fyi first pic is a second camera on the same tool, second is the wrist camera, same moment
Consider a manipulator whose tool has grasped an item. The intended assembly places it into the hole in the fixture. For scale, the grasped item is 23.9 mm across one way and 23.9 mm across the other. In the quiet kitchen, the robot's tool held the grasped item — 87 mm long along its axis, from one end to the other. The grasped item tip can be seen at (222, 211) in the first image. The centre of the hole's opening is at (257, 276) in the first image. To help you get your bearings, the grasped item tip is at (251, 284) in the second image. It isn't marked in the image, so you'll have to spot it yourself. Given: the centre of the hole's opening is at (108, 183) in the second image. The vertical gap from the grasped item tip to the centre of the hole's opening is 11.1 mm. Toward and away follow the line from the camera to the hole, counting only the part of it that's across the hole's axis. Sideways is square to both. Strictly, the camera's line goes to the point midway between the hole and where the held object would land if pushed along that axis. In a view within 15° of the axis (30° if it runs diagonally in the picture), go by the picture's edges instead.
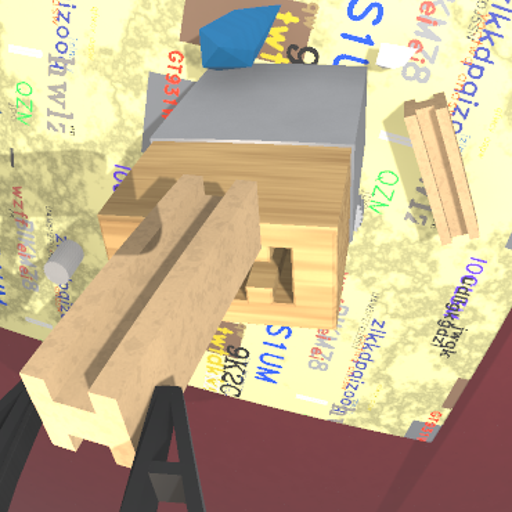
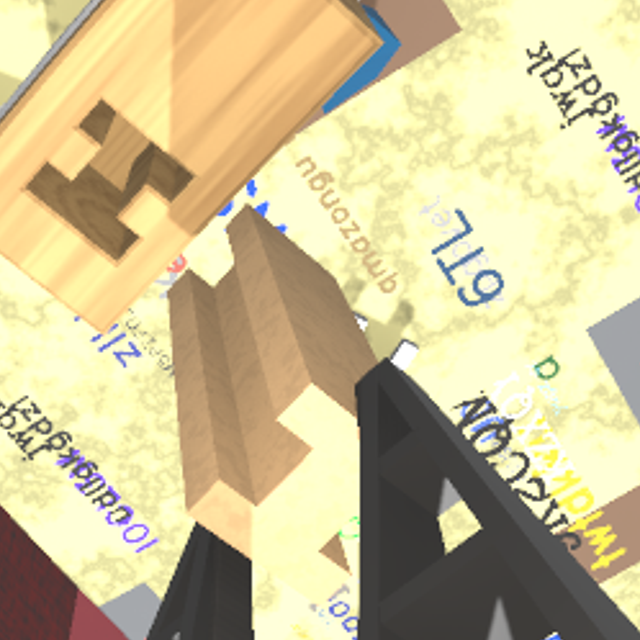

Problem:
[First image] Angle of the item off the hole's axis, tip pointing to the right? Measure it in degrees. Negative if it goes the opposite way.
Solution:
6
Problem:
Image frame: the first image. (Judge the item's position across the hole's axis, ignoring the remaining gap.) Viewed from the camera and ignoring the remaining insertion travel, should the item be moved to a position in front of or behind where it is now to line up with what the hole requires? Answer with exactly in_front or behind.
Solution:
behind
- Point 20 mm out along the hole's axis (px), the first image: (245, 313)
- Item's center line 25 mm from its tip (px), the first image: (190, 257)
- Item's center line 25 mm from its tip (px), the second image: (264, 329)
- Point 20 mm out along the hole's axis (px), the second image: (96, 216)
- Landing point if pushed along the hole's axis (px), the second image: (251, 263)
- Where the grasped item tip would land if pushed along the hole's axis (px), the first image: (231, 193)
